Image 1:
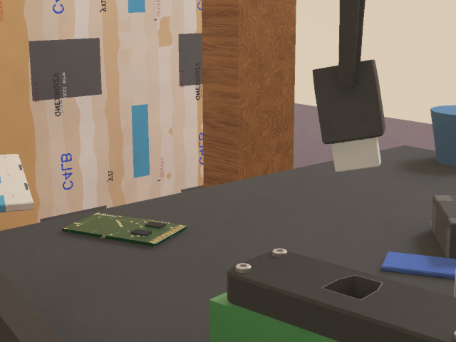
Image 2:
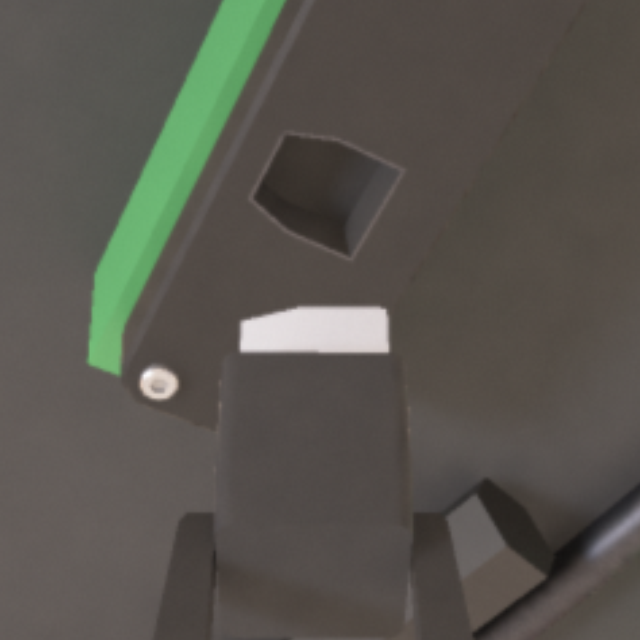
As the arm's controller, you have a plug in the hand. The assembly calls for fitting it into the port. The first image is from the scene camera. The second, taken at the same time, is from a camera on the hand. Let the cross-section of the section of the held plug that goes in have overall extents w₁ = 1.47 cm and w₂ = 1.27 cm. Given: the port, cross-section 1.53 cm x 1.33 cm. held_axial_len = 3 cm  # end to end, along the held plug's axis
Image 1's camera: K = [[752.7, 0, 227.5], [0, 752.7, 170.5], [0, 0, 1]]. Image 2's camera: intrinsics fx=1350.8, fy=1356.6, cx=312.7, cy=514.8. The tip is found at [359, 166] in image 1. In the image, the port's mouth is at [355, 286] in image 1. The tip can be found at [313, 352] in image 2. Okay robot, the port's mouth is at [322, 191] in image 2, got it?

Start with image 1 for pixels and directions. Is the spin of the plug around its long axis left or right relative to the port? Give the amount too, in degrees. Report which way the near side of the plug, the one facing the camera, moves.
Right, 28°

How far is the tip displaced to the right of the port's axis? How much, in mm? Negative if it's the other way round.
-0.1

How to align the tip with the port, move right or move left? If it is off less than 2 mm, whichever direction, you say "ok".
ok

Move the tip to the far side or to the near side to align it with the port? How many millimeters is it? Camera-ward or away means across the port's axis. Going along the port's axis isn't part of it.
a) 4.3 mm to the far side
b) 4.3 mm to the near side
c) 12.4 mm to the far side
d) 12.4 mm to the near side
b

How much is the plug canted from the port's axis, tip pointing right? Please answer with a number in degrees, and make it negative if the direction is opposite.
11

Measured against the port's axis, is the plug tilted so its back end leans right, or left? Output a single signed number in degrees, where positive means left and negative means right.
11

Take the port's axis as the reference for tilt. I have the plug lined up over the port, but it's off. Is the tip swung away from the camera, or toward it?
Toward the camera.

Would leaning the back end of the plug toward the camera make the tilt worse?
No
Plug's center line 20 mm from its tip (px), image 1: [349, 99]
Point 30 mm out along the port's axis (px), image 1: [358, 190]
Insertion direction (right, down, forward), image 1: [0.00, 0.97, 0.23]
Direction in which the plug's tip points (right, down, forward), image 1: [0.17, 0.98, 0.10]
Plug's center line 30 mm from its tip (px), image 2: [313, 582]
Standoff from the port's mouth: 36.3 mm
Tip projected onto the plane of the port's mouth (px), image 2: [288, 195]
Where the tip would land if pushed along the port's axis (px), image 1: [355, 281]
